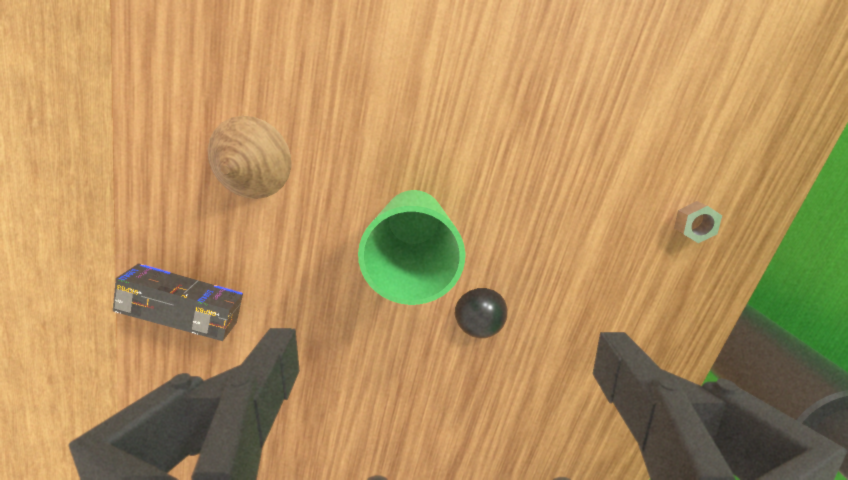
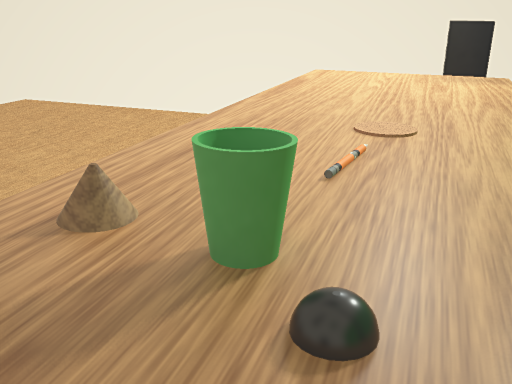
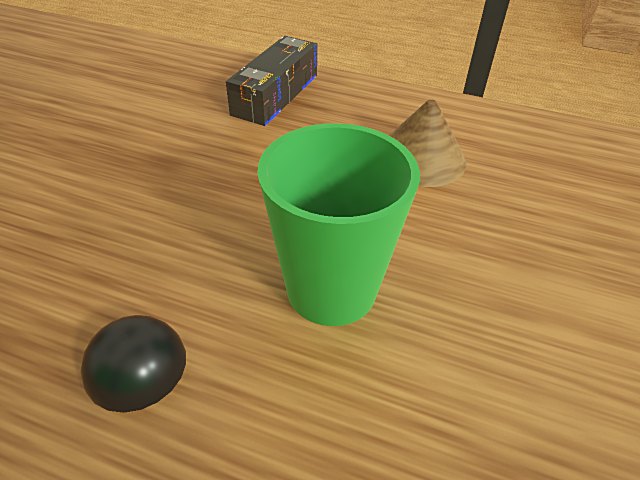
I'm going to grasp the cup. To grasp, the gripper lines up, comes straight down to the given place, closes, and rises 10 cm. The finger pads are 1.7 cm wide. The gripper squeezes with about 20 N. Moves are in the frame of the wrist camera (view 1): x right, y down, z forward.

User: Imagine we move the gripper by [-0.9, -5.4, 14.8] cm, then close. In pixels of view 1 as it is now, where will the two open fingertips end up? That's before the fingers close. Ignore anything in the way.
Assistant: [348, 213] and [494, 215]

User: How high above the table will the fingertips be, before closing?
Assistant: 4.0 cm

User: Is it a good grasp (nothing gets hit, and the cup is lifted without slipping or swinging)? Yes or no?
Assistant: Yes

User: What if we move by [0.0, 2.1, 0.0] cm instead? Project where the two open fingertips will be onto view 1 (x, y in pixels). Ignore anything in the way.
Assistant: [297, 413] and [595, 416]

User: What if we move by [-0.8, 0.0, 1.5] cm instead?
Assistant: [287, 339] and [556, 342]
